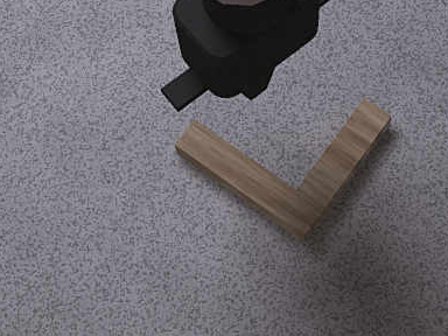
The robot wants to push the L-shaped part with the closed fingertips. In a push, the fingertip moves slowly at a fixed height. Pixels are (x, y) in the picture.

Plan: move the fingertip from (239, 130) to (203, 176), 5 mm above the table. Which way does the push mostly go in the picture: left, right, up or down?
down

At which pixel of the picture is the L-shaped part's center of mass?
(289, 170)

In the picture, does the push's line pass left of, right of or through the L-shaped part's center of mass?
Left of it

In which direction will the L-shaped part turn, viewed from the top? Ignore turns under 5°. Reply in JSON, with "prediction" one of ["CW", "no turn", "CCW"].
{"prediction": "CCW"}
